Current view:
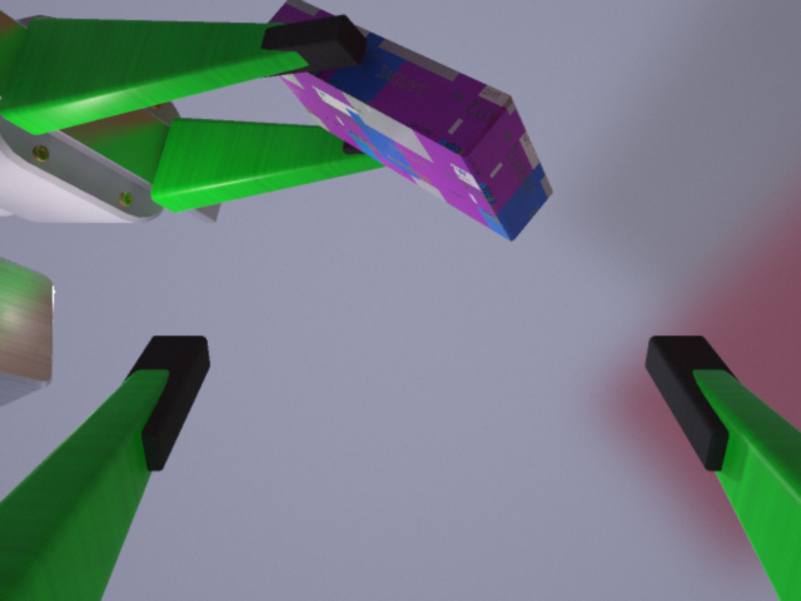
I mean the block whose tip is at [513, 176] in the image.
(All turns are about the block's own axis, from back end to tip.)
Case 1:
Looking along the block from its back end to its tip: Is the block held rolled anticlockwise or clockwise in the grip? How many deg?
6.9 deg anticlockwise
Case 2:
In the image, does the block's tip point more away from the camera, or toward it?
Toward
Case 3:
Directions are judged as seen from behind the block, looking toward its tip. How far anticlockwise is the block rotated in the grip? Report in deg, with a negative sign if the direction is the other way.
+6.9
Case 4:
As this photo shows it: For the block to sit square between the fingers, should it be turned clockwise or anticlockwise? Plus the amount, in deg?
6.9 deg anticlockwise
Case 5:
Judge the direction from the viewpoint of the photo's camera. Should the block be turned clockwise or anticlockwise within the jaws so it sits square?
Anticlockwise
